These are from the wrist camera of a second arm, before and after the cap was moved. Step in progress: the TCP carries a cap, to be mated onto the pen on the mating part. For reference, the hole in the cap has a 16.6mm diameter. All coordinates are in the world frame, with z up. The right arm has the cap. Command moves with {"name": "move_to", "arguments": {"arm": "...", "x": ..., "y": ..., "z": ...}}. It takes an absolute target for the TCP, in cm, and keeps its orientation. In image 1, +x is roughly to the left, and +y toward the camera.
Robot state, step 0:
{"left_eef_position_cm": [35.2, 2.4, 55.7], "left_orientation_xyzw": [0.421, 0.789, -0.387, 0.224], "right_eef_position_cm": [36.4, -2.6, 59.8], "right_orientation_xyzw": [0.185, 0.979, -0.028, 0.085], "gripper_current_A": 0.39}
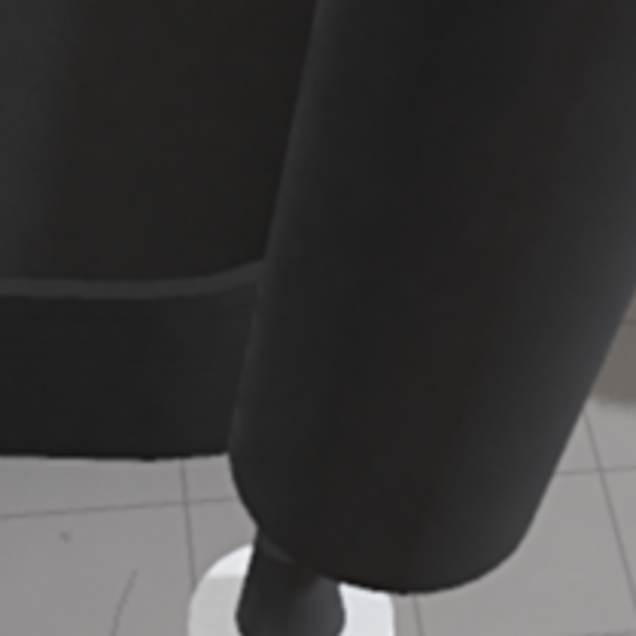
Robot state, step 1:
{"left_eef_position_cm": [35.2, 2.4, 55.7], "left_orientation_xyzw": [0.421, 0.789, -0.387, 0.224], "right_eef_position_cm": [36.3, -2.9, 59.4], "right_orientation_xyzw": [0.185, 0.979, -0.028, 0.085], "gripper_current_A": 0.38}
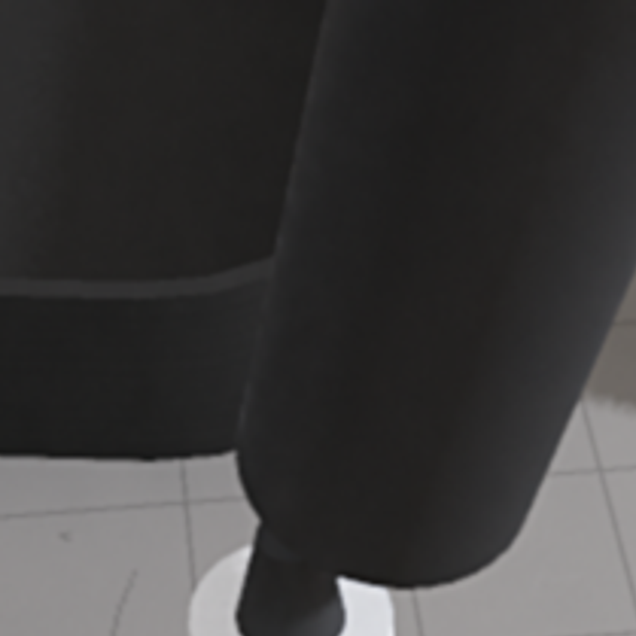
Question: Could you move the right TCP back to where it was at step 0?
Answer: {"name": "move_to", "arguments": {"arm": "right", "x": 36.4, "y": -2.6, "z": 59.8}}
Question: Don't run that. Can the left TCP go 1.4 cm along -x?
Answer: {"name": "move_to", "arguments": {"arm": "left", "x": 33.8, "y": 2.4, "z": 55.7}}
